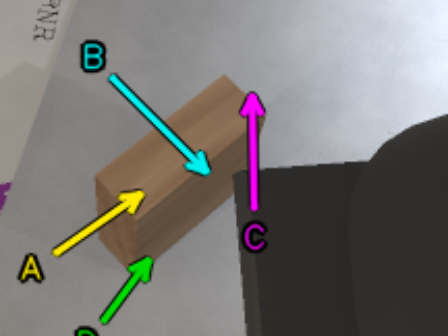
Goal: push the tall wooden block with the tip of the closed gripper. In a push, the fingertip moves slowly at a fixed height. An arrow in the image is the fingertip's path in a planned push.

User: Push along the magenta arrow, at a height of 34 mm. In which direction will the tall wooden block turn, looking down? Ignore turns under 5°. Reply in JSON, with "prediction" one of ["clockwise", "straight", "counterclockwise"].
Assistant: {"prediction": "counterclockwise"}
